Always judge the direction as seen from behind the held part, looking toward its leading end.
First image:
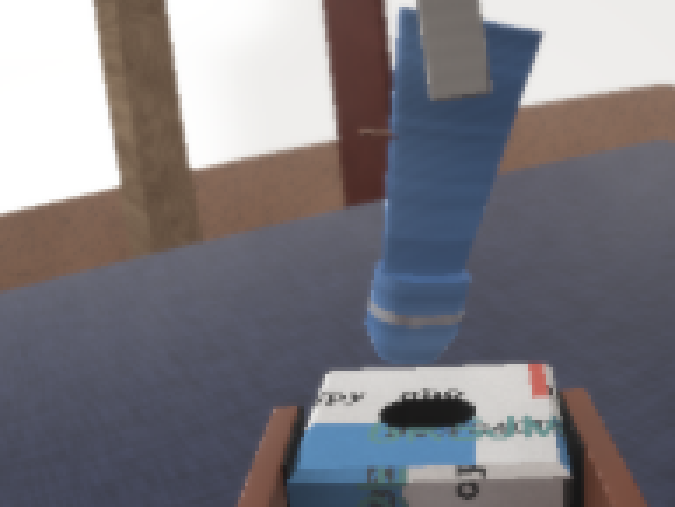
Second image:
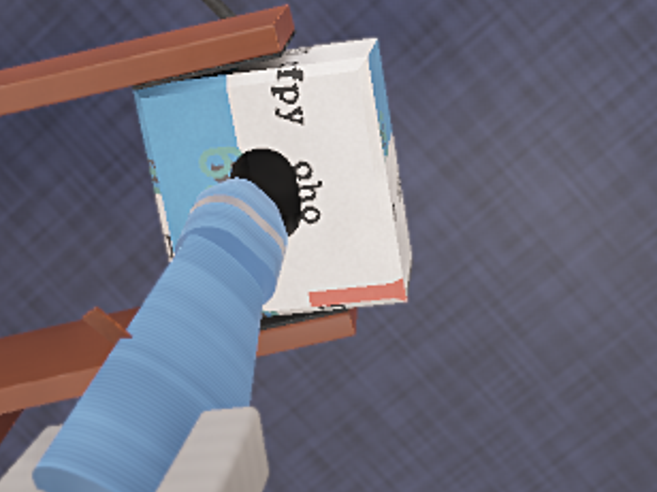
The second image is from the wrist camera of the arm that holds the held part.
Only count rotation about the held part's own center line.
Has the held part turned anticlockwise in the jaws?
Yes

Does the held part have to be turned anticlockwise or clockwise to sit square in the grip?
Clockwise
